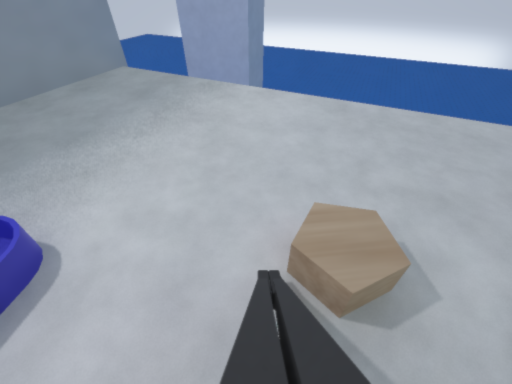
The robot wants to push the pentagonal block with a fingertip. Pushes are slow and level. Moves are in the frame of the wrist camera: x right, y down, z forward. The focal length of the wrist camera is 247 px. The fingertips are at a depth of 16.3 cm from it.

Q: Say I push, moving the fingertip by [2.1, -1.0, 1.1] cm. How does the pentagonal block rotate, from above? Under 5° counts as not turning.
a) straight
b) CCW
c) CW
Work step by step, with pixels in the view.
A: The push goes from [268, 277] to [297, 257].
In the view, it goes mostly right.
The center of mass is at [341, 253]. Projected to the push's height, it's at [339, 259].
The push's line passes above the center of mass.
Pushing right, above the center of mass, turns it clockwise.
Answer: c
